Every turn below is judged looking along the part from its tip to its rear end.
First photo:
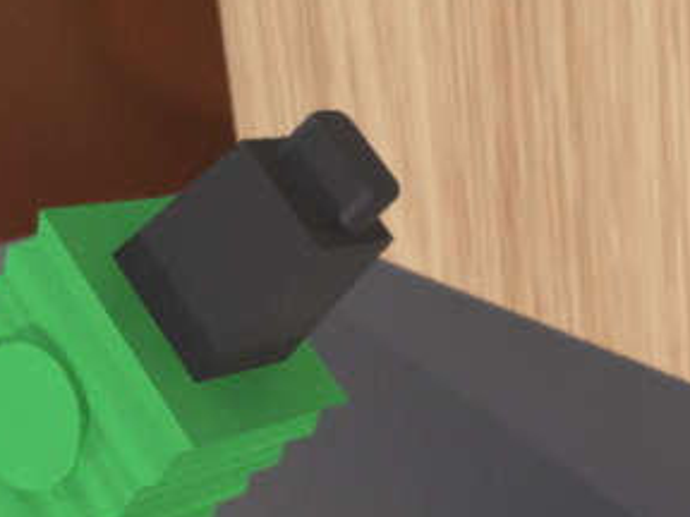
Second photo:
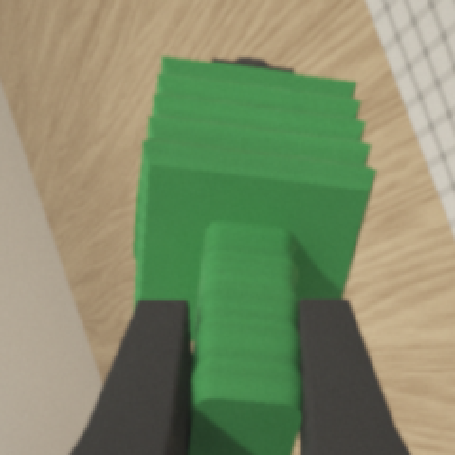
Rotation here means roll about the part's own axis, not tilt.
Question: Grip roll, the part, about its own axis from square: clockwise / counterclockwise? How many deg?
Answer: 8° counterclockwise
